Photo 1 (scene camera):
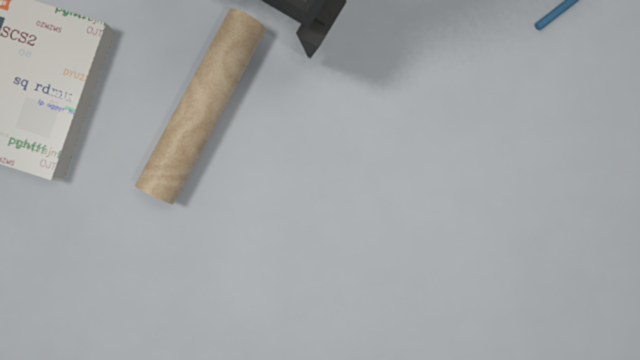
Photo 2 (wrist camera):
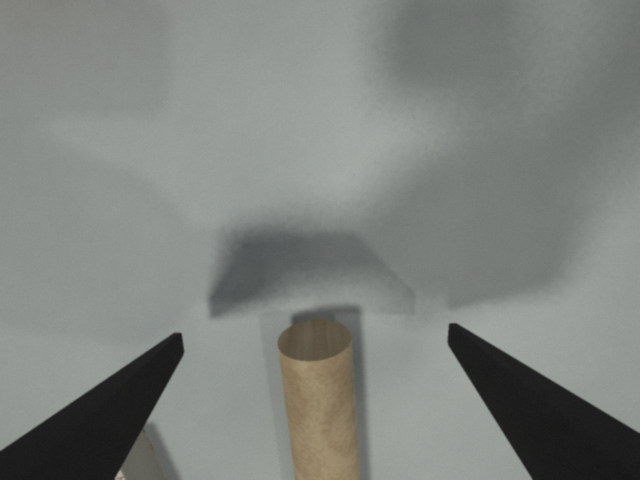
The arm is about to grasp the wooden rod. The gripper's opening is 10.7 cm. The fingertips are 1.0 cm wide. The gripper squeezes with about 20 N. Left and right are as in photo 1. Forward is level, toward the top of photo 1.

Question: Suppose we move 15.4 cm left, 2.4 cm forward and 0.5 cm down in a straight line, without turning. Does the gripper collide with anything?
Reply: Yes
